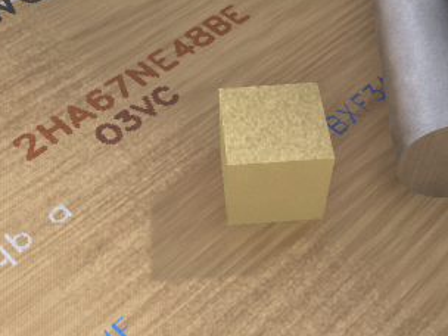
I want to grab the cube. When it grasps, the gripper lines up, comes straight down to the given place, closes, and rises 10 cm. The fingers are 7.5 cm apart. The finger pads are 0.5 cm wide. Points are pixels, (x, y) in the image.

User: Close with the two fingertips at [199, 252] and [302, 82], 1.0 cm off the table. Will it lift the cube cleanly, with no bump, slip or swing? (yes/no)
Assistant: yes
